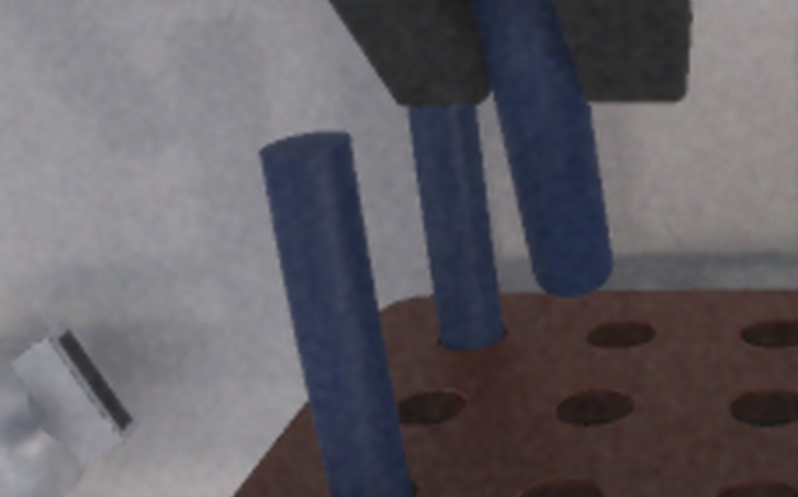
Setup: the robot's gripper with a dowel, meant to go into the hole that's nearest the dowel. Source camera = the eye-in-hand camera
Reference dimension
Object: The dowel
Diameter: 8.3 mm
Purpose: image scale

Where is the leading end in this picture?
[573, 266]
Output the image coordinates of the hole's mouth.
[593, 405]
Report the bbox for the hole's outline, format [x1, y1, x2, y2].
[554, 388, 633, 424]
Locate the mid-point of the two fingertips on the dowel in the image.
[542, 55]
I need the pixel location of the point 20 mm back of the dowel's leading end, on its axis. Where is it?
[546, 120]
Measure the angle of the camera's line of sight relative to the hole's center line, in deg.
63
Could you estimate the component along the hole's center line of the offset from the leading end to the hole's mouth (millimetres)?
17.7
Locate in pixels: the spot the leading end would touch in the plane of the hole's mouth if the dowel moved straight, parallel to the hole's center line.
[588, 418]
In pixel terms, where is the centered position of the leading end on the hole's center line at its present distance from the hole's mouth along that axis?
[578, 256]
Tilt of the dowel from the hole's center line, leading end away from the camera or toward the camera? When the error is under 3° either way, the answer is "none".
away
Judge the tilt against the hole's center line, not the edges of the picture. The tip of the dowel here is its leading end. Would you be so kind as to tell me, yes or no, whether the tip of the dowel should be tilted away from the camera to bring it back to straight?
No
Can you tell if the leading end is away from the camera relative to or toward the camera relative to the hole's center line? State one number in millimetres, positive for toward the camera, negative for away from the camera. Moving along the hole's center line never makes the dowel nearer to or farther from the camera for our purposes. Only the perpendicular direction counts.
2.9
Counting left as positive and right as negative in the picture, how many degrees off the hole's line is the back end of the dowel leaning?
3°
